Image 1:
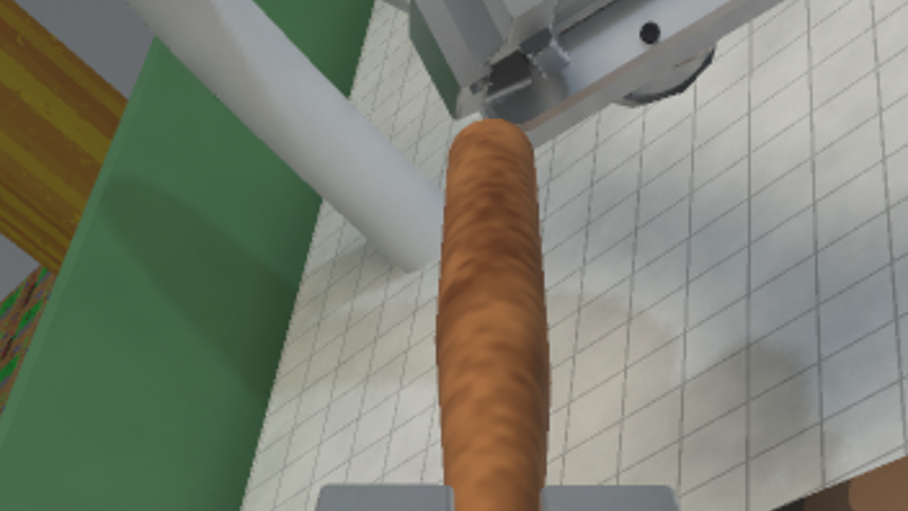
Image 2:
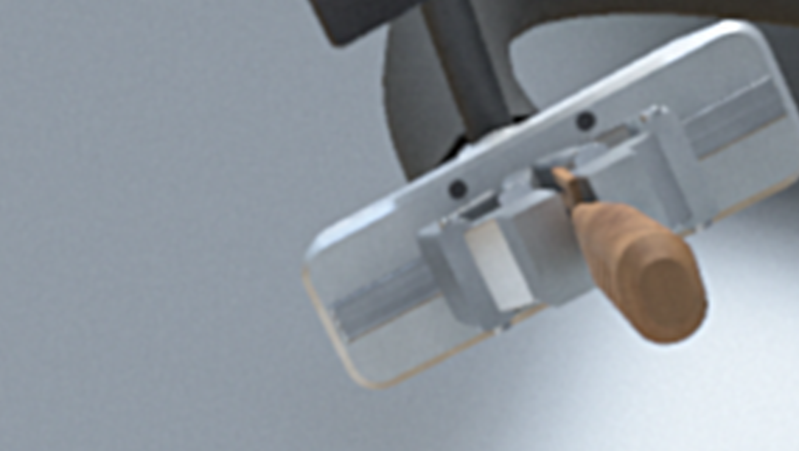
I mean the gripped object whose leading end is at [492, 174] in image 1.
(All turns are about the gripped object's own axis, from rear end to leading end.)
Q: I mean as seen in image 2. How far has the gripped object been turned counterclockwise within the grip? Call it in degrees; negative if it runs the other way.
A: -6.5
